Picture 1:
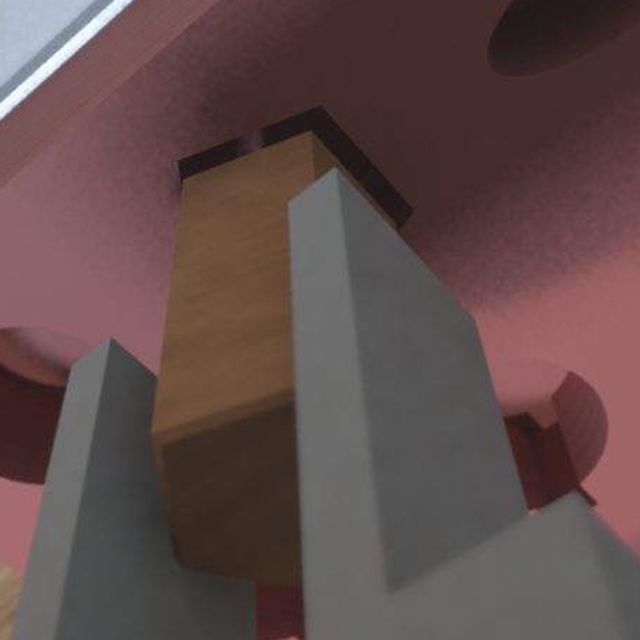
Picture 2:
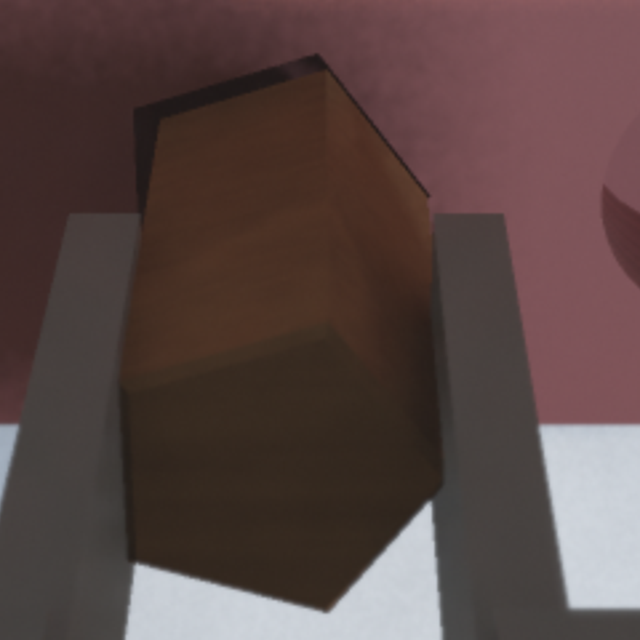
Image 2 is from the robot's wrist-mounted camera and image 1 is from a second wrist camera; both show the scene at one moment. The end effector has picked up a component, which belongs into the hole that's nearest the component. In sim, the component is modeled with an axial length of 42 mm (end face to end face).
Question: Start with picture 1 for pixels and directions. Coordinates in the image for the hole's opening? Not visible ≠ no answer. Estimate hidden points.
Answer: (288,219)
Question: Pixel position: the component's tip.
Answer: (282,228)
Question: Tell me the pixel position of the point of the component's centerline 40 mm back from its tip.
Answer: (289,486)
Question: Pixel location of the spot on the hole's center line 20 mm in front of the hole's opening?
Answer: (292,327)
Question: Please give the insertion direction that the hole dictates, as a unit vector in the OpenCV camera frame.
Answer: [-0.01, -0.57, 0.82]
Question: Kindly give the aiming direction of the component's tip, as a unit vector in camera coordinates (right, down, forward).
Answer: [-0.01, -0.57, 0.82]
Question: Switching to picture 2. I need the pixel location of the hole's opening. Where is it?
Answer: (268,196)
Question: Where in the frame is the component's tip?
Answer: (281,193)
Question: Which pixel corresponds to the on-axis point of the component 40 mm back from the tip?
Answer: (271,464)
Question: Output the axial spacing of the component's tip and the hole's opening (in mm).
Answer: 0 mm
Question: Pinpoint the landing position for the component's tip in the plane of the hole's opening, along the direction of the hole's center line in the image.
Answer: (281,193)
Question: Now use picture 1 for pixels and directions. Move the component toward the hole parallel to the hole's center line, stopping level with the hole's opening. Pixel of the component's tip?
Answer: (282,227)
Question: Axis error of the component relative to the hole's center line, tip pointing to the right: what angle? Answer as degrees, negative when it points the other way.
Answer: 0
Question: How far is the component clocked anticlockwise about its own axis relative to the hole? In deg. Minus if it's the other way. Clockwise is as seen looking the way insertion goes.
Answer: 0
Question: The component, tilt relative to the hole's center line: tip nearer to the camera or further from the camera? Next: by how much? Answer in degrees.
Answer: 0 degrees
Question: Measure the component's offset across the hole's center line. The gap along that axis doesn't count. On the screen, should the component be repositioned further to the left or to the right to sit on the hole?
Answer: It should be repositioned further to the right.
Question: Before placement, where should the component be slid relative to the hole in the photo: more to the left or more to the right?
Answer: It should be slid more to the right.
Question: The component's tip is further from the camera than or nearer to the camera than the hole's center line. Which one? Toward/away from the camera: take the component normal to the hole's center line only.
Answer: Further
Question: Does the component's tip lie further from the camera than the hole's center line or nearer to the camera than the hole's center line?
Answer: Further
